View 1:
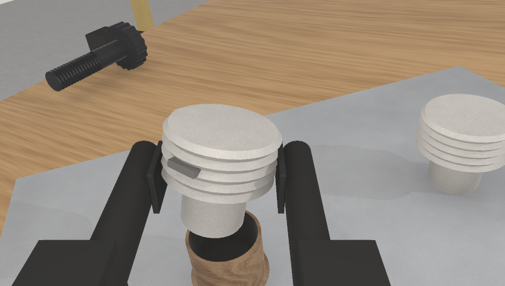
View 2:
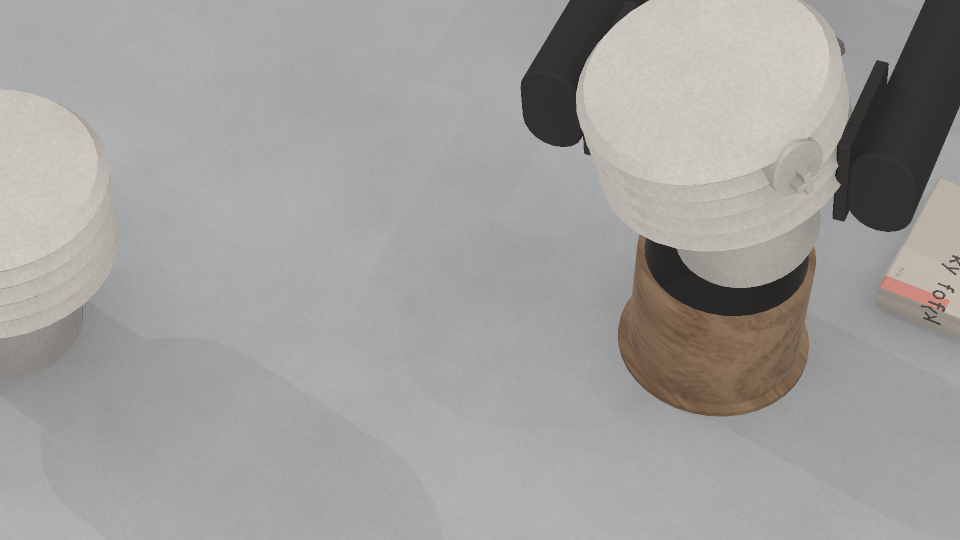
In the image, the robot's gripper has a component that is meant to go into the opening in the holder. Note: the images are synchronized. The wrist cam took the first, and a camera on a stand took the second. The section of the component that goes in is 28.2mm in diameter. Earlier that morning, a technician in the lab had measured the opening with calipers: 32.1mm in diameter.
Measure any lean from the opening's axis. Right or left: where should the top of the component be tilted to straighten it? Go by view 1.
left
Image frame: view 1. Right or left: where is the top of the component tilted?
right
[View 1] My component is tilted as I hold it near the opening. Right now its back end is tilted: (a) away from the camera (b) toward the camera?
a
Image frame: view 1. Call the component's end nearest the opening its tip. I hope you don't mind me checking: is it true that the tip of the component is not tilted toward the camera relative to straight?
No
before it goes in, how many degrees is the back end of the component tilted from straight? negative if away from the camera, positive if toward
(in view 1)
-6°
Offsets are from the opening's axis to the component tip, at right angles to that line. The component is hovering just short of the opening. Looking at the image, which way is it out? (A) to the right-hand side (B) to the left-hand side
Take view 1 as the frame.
B
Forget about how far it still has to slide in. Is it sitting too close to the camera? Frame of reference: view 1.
No
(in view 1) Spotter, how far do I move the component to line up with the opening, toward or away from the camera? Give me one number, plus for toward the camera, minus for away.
+1.8 mm
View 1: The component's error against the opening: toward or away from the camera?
Away
